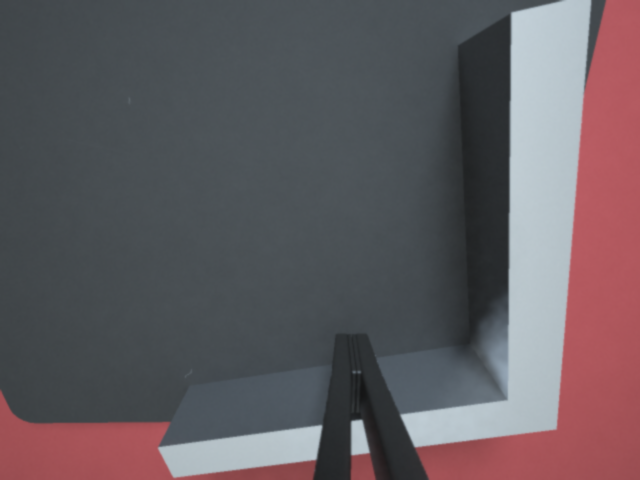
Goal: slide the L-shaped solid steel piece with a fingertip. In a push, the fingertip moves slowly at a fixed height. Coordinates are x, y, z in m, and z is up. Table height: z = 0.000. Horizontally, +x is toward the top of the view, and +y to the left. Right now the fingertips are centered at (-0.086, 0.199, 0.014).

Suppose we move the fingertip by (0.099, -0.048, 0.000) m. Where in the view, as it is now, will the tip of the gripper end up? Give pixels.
(531, 71)

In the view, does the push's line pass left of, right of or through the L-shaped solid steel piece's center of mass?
Left of it

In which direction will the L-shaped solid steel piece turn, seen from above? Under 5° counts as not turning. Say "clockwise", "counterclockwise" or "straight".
clockwise
